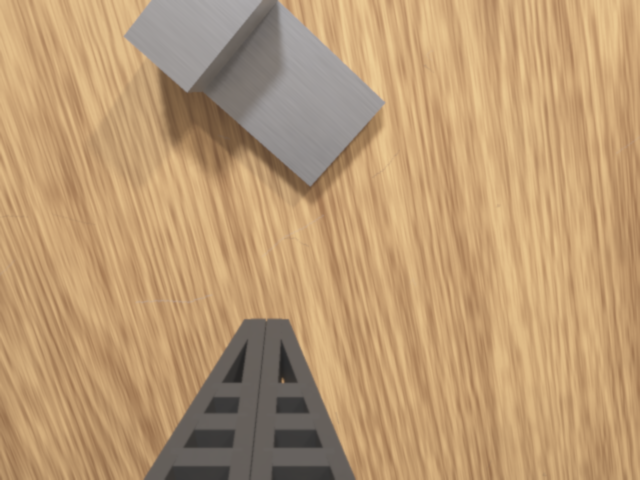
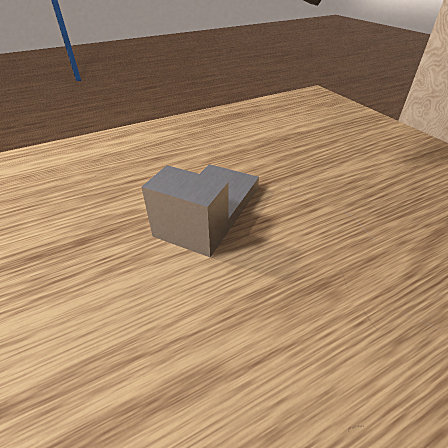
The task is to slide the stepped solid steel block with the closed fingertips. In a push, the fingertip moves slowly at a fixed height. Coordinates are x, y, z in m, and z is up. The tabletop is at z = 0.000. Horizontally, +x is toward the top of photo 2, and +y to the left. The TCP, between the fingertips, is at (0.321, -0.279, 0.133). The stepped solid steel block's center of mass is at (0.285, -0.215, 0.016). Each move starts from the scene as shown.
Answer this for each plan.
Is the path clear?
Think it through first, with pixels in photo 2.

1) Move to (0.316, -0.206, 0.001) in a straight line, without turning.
Path of the gripper's tip: (305, 0) to (193, 195)
Height above the table: 0.133 m to 0.001 m
After 0.136 m, a finger hits the stepped solid steel block at (208, 182).
Answer: No

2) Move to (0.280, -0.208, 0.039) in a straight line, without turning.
Path of the gripper's tip: (305, 0) to (187, 181)
Height above the table: 0.133 m to 0.039 m
After 0.115 m, a finger hits the stepped solid steel block at (204, 175).
Answer: No

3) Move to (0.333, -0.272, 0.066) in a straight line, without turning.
Path of the gripper's tip: (305, 0) to (278, 109)
Height above the table: 0.133 m to 0.066 m
Nothing is in the way.
Answer: Yes
